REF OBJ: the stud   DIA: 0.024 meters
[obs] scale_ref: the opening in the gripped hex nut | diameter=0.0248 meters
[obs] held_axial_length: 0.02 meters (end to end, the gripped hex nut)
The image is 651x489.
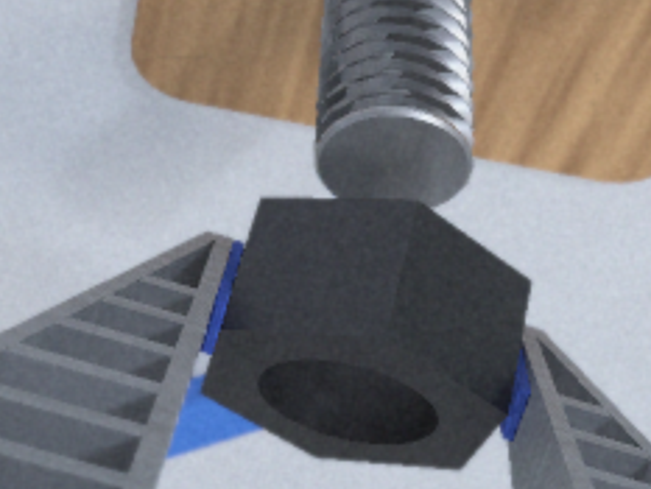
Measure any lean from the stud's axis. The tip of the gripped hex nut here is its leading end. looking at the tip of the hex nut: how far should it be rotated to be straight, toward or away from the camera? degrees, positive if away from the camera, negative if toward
+8°
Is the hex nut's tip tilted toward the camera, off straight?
Yes.
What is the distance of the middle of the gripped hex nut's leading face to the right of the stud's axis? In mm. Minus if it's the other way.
-1.6
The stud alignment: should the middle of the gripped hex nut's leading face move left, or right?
right
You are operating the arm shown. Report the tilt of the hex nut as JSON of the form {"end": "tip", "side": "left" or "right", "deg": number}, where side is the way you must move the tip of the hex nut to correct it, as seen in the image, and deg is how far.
{"end": "tip", "side": "left", "deg": 10}
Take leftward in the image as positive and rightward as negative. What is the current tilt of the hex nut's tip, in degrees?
-10°
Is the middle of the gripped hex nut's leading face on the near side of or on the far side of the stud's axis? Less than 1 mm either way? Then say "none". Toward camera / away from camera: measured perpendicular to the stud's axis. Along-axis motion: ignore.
far side
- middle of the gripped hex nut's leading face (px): (379, 274)
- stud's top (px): (393, 167)
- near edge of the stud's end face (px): (395, 115)
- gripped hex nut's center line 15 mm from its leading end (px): (356, 368)
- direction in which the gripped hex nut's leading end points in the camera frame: [0.21, -0.83, 0.51]
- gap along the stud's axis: 15.2 mm
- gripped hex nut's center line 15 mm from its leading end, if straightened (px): (376, 362)
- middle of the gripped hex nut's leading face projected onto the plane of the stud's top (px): (381, 192)
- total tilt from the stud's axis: 13°
